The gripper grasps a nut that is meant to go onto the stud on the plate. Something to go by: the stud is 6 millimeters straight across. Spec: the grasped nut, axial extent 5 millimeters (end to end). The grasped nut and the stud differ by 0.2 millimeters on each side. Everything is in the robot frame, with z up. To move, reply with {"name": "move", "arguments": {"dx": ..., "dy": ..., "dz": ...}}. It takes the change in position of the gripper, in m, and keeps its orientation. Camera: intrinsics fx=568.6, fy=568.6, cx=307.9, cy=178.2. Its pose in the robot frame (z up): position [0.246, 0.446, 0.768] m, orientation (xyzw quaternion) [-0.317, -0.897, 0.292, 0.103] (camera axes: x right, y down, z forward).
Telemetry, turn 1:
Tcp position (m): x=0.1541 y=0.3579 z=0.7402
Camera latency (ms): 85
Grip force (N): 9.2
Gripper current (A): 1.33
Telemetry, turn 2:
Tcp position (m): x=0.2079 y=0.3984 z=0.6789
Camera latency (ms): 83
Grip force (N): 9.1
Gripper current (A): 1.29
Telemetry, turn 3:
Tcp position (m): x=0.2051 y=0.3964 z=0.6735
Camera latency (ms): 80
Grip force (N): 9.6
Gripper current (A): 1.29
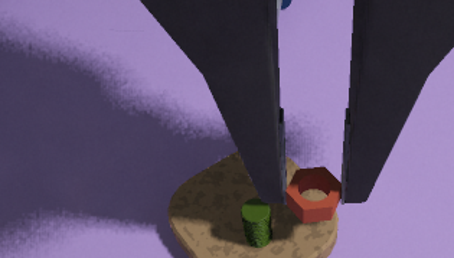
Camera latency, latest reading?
80 ms

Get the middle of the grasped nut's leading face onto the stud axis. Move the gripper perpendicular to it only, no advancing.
{"name": "move", "arguments": {"dx": 0.0100, "dy": -0.0060, "dz": 0.0000}}
